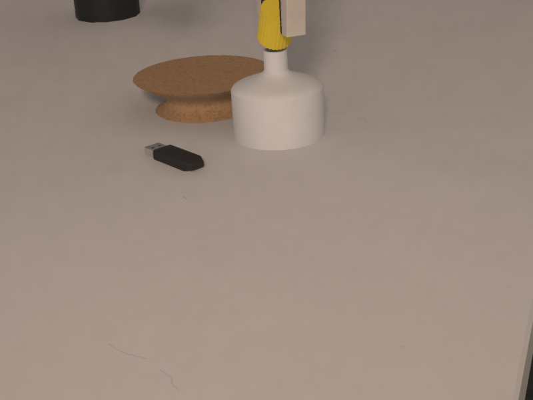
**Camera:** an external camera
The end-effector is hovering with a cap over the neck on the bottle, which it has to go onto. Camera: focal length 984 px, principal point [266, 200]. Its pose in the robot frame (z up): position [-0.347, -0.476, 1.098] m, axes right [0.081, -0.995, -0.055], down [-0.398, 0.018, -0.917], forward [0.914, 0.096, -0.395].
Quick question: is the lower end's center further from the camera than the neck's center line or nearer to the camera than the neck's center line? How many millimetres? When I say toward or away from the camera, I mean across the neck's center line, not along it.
Can't tell exactly from this view: probably between 3.0 mm nearer and 8.0 mm further. I'd look again from closer, or from another side.
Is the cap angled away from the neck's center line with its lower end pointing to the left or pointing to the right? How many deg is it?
Left, 8°
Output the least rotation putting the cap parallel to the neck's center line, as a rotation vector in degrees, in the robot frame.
[-12, 31, 0]
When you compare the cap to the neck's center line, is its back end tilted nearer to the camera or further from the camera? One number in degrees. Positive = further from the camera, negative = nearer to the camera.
-32
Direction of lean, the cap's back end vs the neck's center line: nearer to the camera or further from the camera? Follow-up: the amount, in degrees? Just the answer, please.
Nearer, 32°
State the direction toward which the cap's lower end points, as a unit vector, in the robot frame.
[0.51, 0.19, -0.84]
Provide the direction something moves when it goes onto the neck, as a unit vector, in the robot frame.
[0.00, 0.00, -1.00]
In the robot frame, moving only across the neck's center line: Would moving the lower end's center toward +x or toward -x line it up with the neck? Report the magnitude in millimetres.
Can't tell exactly from this view: somewhere between 5.0 mm -x and 5.0 mm +x. A closer look or another angle would help.
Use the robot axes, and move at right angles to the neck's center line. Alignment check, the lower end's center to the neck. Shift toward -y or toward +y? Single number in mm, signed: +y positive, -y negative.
0.2
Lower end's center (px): [274, 37]
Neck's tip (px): [274, 49]
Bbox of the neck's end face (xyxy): [263, 46, 286, 52]
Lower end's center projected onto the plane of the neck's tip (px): [275, 49]
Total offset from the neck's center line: 0.3 mm
